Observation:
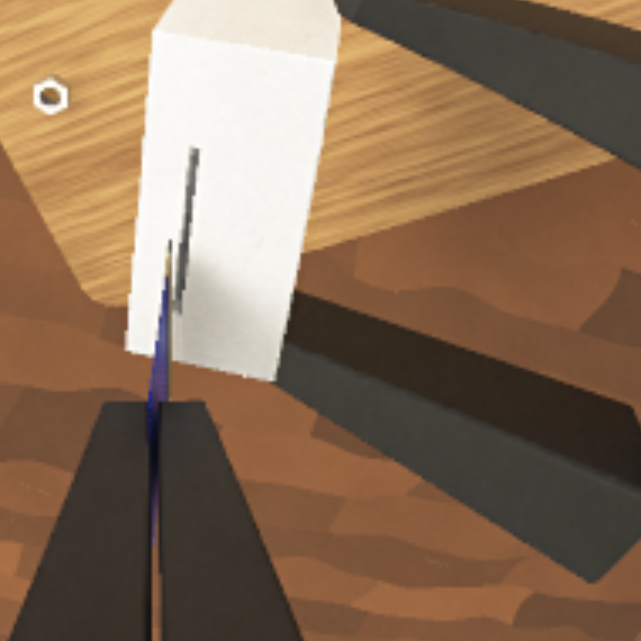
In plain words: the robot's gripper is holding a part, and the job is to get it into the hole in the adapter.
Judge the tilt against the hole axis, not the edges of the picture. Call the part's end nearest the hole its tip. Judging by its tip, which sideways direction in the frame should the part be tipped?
Right
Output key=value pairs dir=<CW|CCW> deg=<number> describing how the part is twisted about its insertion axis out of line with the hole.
dir=CCW deg=6
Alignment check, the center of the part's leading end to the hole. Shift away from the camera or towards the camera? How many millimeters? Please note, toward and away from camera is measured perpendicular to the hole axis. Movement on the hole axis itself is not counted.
14.8 mm towards
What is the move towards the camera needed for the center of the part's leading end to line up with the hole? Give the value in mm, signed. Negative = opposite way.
14.8
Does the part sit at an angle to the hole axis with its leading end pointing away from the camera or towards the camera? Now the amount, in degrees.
2 degrees away
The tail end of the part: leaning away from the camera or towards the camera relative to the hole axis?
Towards
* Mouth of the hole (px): (185,235)
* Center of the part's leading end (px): (170,316)
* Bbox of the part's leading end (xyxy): [168, 243, 172, 383]
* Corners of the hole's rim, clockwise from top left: (190,147), (200,149), (179,314), (171,312)
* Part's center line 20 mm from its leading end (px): (161,397)
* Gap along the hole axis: 1.2 mm
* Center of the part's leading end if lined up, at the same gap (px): (183,239)
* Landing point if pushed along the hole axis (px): (172,312)
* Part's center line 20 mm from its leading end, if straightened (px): (142,395)
